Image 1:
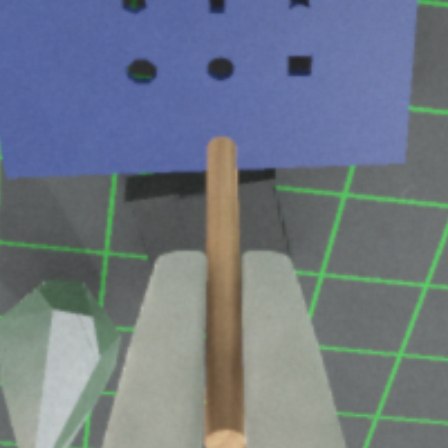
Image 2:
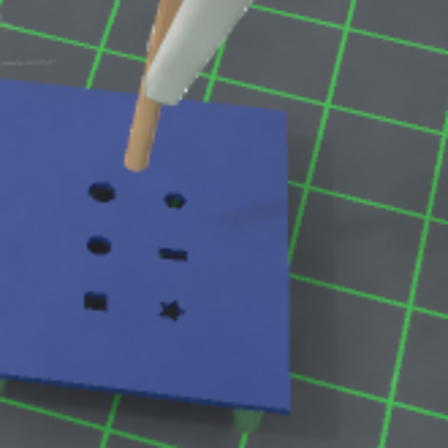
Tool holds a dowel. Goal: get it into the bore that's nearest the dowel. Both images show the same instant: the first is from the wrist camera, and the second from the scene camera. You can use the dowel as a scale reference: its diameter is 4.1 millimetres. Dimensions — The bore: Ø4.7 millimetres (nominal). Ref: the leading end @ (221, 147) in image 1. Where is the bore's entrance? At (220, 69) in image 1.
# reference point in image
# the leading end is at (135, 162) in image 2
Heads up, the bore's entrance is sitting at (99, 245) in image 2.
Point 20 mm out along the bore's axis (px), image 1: (220, 146)
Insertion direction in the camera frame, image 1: [0.00, -0.51, 0.86]
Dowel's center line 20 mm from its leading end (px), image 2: (153, 85)
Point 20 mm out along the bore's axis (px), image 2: (114, 174)
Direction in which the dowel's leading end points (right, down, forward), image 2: [0.00, 0.64, 0.77]
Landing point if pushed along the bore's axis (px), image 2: (116, 248)
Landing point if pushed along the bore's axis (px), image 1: (221, 53)
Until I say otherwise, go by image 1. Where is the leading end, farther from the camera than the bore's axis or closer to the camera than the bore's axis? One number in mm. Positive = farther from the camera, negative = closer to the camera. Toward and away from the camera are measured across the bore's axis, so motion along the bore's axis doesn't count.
-3
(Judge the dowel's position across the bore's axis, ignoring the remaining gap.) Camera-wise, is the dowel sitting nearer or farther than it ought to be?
nearer
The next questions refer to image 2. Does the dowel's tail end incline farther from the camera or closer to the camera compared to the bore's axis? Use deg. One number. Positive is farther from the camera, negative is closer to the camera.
0
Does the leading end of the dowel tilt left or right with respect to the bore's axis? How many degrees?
0°
